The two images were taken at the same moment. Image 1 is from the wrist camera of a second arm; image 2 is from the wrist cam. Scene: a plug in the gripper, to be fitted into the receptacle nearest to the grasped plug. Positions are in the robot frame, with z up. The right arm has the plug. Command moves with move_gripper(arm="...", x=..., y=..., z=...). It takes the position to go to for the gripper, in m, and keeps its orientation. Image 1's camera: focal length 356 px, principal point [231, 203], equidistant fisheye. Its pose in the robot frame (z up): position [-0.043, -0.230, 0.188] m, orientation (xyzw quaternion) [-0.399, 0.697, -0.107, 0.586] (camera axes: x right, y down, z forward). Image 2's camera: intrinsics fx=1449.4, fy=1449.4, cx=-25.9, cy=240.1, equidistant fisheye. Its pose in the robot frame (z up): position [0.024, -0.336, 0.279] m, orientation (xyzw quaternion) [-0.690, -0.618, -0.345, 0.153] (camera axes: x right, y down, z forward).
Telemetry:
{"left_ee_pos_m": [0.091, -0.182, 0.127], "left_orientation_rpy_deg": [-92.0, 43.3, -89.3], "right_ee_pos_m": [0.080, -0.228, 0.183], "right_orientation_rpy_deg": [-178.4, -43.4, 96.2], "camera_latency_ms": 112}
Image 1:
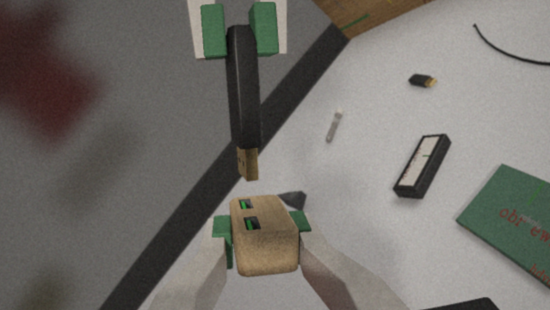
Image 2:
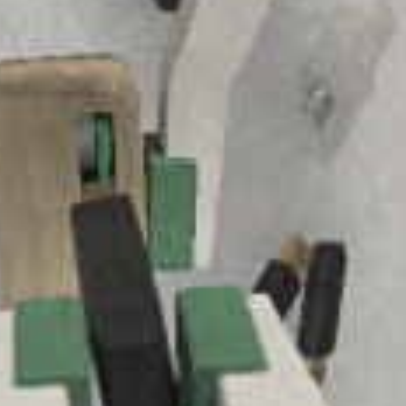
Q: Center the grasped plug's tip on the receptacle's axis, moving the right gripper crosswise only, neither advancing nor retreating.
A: move_gripper(arm="right", x=0.076, y=-0.228, z=0.183)

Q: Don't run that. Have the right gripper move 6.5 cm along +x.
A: move_gripper(arm="right", x=0.145, y=-0.228, z=0.183)
